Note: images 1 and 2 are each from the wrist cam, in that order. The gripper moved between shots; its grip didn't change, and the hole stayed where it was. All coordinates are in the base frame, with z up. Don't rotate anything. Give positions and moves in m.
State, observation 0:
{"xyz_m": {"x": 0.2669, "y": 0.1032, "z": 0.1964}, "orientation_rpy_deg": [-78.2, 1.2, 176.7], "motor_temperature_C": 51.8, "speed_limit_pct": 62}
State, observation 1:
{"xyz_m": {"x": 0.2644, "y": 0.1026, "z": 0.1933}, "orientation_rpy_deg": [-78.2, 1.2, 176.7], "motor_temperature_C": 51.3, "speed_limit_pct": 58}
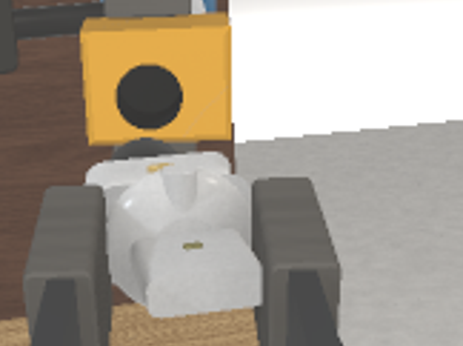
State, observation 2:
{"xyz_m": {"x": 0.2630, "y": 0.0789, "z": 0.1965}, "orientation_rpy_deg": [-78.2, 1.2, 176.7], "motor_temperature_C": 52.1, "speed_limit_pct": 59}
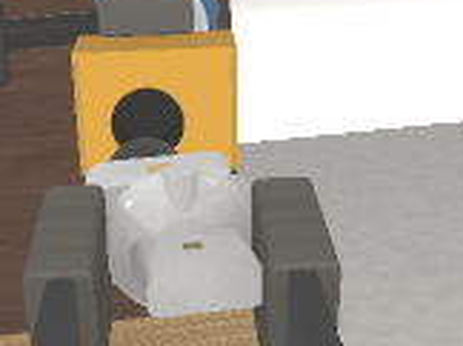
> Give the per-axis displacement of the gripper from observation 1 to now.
{"x": -0.0014, "y": -0.0237, "z": 0.0032}

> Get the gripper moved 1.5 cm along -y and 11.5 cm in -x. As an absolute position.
{"x": 0.1480, "y": 0.0639, "z": 0.1965}

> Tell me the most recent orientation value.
[-78.2, 1.2, 176.7]
